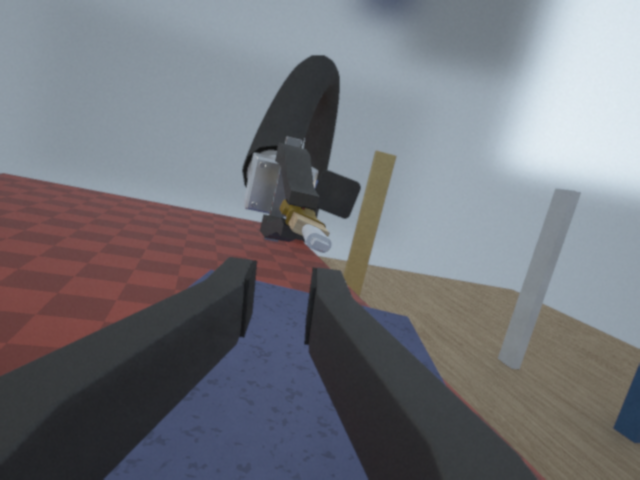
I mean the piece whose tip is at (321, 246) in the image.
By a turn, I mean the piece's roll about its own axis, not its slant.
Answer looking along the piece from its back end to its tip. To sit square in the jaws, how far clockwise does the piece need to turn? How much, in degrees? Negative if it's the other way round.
12
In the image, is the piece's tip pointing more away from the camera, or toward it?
Toward
